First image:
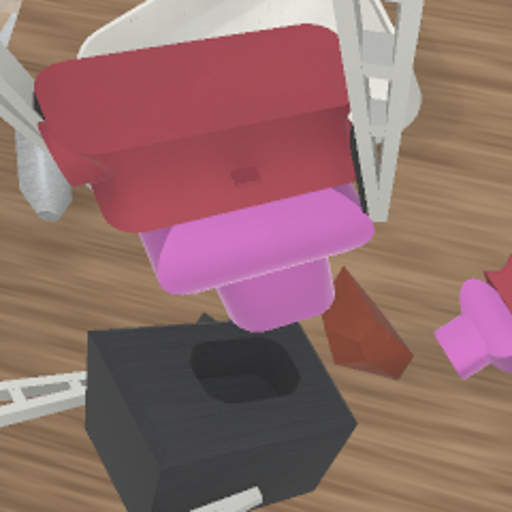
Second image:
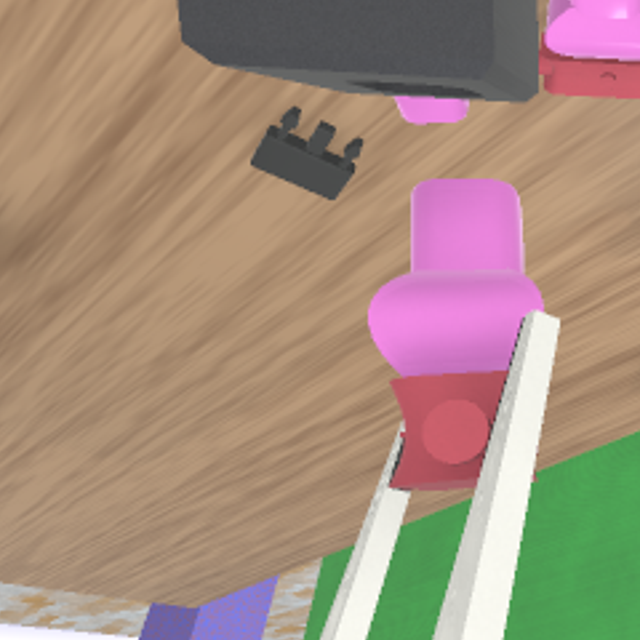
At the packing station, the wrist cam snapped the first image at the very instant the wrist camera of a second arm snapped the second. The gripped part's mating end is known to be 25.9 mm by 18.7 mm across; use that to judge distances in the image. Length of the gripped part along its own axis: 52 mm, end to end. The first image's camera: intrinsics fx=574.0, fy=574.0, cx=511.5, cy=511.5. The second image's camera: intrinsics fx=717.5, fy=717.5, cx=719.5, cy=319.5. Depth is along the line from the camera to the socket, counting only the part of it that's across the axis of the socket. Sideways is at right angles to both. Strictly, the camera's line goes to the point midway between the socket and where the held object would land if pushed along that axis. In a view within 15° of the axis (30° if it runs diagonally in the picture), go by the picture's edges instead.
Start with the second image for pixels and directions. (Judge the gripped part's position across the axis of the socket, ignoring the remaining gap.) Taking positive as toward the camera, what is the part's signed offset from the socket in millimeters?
-4.9 mm
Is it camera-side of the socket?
No.
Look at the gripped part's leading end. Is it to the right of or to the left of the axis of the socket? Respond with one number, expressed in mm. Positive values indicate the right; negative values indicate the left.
7.8
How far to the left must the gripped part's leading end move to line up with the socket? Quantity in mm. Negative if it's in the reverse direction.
7.8
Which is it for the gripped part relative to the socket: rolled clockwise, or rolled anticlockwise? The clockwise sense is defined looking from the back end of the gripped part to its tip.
clockwise
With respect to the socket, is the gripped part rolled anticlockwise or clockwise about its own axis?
clockwise
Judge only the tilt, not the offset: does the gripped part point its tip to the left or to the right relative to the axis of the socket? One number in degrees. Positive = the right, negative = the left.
1
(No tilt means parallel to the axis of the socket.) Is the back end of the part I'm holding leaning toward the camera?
Yes.
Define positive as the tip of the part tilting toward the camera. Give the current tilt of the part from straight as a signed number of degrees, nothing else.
-27
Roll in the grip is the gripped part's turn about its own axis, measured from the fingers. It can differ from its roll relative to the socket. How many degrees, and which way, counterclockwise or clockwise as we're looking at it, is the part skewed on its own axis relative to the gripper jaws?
26 degrees counterclockwise
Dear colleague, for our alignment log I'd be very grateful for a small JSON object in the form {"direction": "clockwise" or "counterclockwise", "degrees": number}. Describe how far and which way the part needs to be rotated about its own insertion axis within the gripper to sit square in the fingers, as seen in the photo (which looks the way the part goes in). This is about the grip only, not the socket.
{"direction": "clockwise", "degrees": 26}
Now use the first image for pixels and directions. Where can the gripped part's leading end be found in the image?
[279, 294]
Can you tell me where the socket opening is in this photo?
[247, 369]
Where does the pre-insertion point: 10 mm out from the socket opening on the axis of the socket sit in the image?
[256, 344]
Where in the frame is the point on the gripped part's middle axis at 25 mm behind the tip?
[252, 214]
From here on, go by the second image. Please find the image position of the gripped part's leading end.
[470, 205]
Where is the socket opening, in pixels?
[420, 90]
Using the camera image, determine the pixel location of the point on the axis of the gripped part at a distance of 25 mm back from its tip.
[472, 333]
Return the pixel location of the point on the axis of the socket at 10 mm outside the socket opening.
[422, 148]
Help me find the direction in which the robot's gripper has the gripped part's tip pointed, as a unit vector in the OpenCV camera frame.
[-0.10, -0.97, 0.22]
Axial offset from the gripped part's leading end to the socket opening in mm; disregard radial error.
20.2 mm
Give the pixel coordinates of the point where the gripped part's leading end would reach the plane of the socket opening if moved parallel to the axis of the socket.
[466, 94]
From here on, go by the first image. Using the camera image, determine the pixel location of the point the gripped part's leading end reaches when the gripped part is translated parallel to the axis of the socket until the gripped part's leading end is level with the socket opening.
[260, 346]
